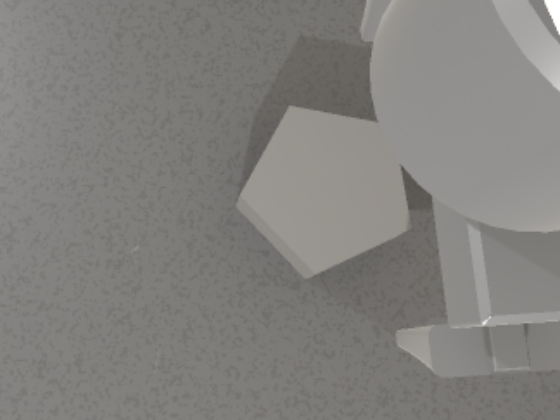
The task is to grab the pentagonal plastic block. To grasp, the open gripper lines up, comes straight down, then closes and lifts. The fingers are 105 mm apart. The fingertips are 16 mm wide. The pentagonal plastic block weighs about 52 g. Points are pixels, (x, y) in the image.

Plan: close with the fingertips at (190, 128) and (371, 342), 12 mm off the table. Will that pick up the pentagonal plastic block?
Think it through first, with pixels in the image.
Way in: clear.
The fingers overlap it by 9 mm from their tips.
Width at the pads: 45 mm
Once gripped, the pads press on it about 20° from head-on.
Weight: about 52 g
Center of mass: (324, 190), 24 mm horizontally from the middle of where it's gripped
The pads can hold that.
Answer: Yes
